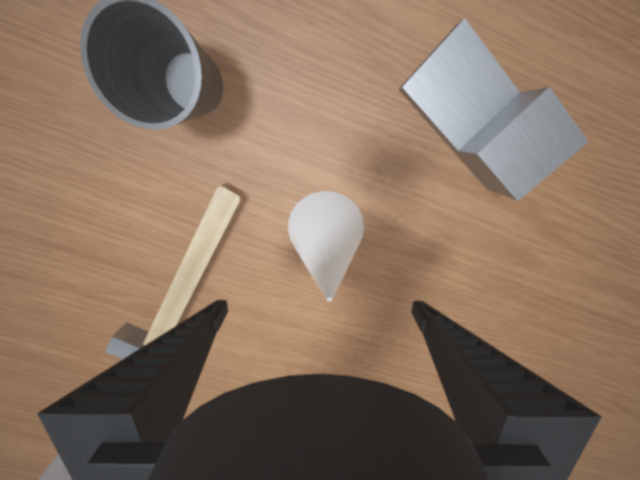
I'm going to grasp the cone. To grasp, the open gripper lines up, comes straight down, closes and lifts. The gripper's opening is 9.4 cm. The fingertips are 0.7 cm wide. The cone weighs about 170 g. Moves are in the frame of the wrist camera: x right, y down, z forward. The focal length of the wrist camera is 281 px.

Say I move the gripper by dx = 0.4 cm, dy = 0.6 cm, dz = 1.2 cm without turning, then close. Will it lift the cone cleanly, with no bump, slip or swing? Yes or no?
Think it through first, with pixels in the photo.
Open fingertips: [242, 310] and [412, 311]
Their height above the table: 13.2 cm
Way in: clear.
Between the pads: nothing. They close 0.9 cm short of it.
Answer: No
